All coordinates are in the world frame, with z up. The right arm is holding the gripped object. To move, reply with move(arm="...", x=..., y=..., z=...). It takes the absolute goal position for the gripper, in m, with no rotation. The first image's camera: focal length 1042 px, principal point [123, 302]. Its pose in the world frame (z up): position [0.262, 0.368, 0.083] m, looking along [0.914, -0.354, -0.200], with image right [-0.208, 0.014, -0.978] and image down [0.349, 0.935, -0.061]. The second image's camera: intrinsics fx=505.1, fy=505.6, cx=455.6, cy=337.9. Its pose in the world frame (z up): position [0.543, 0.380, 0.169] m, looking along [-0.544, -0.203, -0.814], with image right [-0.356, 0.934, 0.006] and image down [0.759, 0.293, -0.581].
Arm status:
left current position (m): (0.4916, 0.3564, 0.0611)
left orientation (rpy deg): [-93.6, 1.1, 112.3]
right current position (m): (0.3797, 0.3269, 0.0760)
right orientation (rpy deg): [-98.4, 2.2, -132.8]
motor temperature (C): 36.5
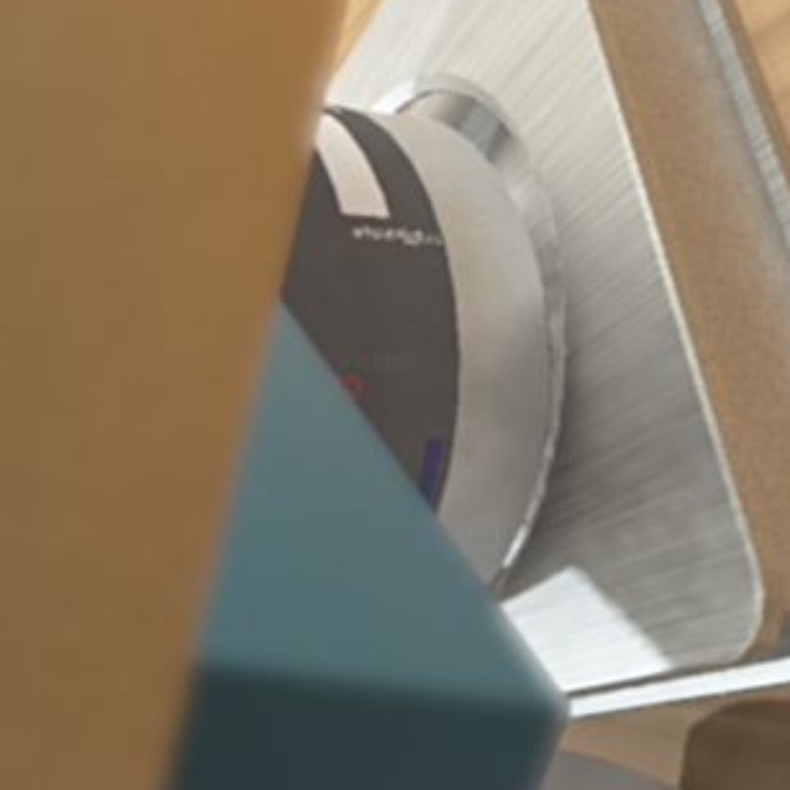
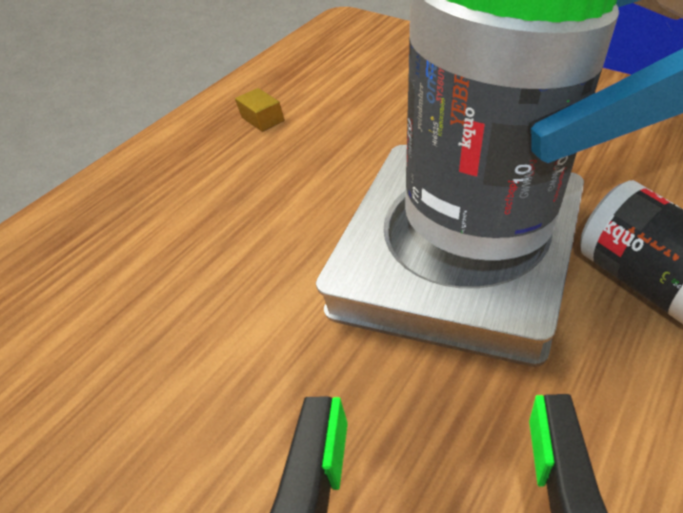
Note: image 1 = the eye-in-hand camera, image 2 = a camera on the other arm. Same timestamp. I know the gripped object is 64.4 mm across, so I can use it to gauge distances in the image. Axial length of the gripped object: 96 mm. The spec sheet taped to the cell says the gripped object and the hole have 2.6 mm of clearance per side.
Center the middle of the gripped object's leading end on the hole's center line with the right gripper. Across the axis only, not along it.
move(arm="right", x=0.3837, y=0.3230, z=0.0760)

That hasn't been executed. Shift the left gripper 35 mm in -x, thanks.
move(arm="left", x=0.4566, y=0.3564, z=0.0611)
